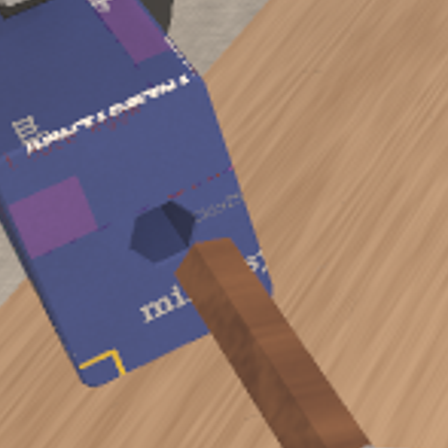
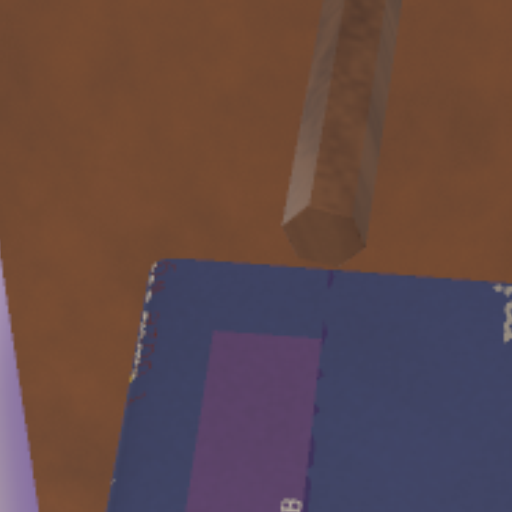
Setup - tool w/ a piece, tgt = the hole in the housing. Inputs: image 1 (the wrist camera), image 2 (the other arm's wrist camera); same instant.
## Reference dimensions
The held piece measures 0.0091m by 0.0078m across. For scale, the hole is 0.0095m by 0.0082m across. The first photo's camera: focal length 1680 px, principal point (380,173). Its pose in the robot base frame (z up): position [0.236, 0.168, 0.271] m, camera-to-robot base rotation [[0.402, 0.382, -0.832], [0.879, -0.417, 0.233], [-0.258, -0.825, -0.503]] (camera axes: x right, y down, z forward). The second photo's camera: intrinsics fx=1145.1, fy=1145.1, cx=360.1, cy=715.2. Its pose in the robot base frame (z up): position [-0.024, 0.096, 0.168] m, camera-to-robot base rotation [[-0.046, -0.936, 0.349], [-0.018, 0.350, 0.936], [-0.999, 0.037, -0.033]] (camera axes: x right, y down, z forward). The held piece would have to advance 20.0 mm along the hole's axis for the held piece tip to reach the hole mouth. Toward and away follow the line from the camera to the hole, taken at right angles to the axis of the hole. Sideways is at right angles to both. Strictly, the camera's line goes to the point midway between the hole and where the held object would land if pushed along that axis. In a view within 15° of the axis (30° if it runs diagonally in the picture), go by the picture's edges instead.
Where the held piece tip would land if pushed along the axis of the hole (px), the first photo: (154,184)
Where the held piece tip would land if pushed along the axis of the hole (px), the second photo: (305,396)
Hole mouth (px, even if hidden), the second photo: (385,396)
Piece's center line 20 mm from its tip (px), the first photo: (275,366)
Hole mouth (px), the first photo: (164,234)
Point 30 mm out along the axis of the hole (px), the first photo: (249,365)

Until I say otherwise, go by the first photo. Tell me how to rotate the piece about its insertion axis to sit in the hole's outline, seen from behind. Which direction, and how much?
Counterclockwise, 19 degrees

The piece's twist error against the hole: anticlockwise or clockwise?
The twist error is clockwise.

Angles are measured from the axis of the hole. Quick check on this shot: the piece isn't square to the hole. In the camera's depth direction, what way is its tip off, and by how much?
Toward the camera, 2°

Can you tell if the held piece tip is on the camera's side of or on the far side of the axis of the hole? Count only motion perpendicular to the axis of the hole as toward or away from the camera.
Camera's side

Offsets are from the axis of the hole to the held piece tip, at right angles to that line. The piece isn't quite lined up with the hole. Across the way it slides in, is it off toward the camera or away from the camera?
toward
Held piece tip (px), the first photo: (209,266)
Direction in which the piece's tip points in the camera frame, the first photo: [-0.44, -0.51, 0.74]
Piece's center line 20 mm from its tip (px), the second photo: (347,97)
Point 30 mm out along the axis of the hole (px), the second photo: (405,163)
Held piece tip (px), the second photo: (323,238)
